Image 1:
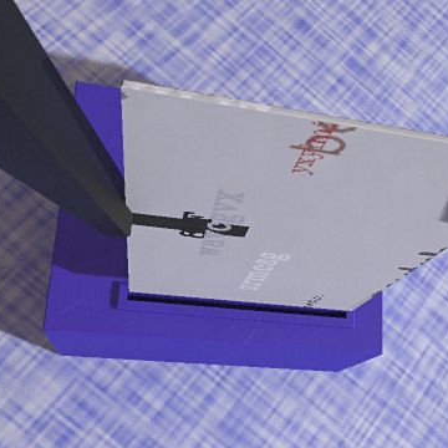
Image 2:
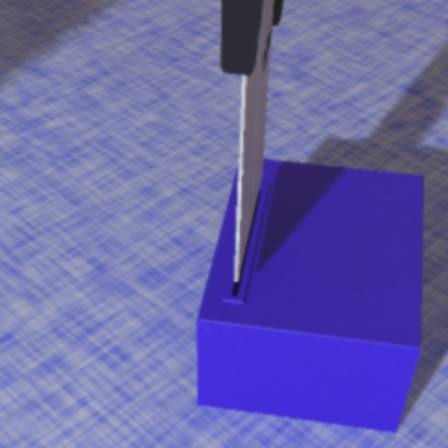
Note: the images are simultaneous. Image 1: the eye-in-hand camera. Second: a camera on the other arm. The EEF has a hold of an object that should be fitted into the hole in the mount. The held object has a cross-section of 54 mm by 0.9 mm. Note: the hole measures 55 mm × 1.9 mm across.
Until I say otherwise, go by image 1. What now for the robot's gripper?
It's lined up and straight, so guide it straight in.

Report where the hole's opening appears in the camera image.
(242, 305)

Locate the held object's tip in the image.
(245, 300)

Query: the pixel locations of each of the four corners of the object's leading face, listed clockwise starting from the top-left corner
(135, 288), (346, 307), (346, 310), (135, 292)

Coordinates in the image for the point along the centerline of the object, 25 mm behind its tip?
(266, 272)

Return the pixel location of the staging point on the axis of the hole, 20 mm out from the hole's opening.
(257, 285)

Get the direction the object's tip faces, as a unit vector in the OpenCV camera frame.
[-0.28, 0.23, 0.93]

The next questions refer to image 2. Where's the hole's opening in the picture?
(247, 237)

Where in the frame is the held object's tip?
(249, 224)

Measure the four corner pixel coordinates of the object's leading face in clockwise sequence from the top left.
(259, 176), (261, 176), (238, 278), (235, 278)

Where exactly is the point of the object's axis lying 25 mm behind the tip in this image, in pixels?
(253, 154)

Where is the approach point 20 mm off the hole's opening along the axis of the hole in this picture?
(250, 184)

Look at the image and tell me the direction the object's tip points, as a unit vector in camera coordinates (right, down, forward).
[0.00, 0.64, 0.77]

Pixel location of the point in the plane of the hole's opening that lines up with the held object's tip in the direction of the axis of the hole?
(248, 237)

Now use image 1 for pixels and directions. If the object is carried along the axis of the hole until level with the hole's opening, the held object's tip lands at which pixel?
(242, 304)

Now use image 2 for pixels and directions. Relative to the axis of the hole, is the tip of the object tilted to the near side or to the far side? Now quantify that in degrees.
0 deg
